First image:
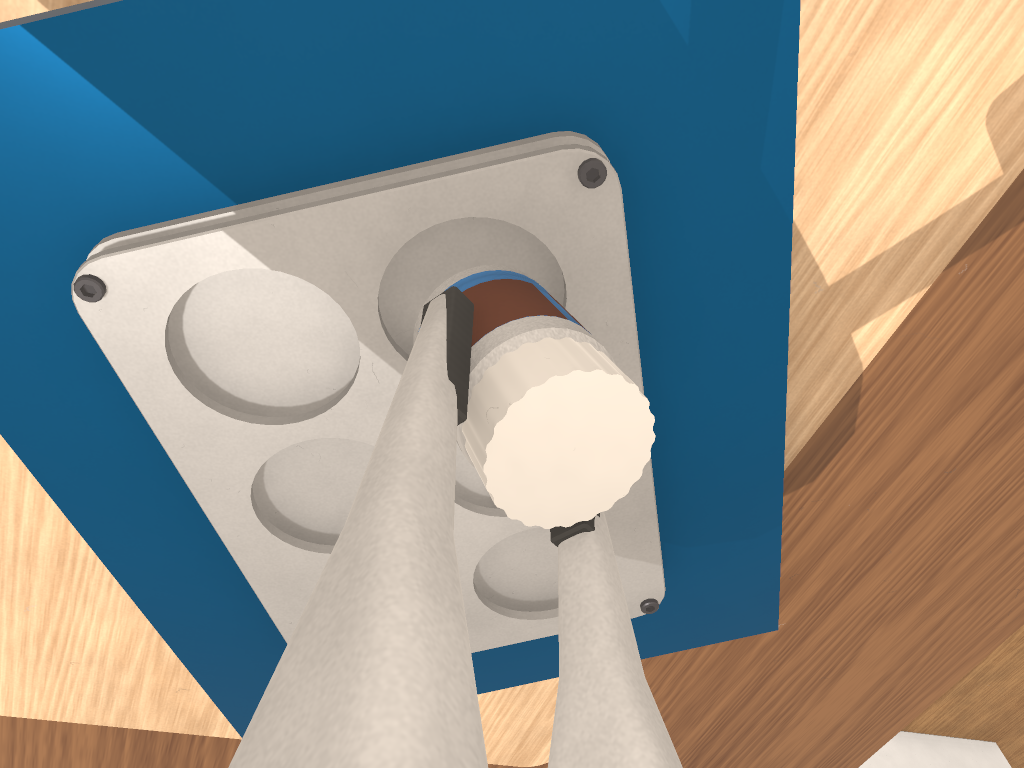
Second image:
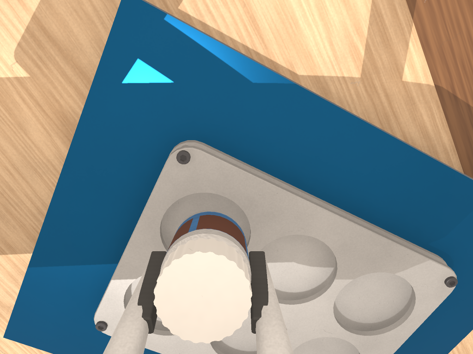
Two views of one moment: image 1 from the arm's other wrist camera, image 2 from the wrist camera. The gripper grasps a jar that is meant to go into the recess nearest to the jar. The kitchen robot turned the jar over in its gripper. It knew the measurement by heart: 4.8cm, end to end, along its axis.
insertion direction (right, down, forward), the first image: [-0.11, -0.59, 0.80]
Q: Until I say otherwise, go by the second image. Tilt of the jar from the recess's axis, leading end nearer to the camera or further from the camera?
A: further
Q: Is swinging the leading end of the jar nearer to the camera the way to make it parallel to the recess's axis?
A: yes
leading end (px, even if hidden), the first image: (482, 331)
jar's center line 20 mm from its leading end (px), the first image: (513, 373)
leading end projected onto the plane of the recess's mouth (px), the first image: (480, 313)
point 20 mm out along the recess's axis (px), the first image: (481, 358)
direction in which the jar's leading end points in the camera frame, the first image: [-0.32, -0.45, 0.84]
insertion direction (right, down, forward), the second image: [-0.01, -0.39, 0.92]
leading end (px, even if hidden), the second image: (210, 242)
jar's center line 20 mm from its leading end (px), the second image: (207, 261)
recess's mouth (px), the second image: (205, 233)
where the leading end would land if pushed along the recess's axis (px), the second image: (211, 233)
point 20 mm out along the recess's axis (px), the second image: (201, 261)
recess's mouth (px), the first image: (473, 305)
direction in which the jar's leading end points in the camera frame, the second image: [-0.03, -0.15, 0.99]
